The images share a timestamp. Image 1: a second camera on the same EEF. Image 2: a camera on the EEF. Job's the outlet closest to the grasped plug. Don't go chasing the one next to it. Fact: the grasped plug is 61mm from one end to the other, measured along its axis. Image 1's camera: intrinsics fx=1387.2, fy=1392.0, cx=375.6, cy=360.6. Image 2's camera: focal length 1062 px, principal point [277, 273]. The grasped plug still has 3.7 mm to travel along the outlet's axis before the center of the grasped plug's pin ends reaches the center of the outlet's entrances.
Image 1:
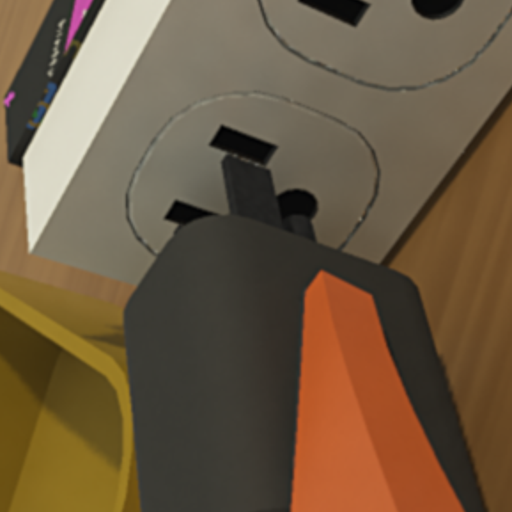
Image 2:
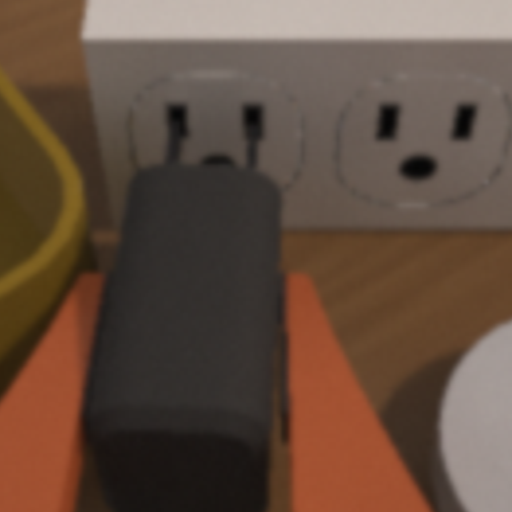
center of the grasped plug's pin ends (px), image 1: [255, 212]
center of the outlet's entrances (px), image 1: [254, 195]
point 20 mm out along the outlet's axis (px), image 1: [280, 298]
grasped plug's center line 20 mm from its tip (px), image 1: [277, 323]
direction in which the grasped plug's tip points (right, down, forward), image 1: [-0.19, -0.73, 0.66]
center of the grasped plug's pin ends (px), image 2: [215, 157]
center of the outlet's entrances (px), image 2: [216, 143]
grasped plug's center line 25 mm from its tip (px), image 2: [203, 274]
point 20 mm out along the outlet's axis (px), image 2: [213, 233]
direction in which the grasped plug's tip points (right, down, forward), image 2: [0.04, -0.79, 0.61]
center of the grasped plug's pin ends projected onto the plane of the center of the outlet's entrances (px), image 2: [216, 141]
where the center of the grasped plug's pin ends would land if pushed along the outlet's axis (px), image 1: [251, 194]
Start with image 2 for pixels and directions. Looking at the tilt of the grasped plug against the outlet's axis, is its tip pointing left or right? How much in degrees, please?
3° right
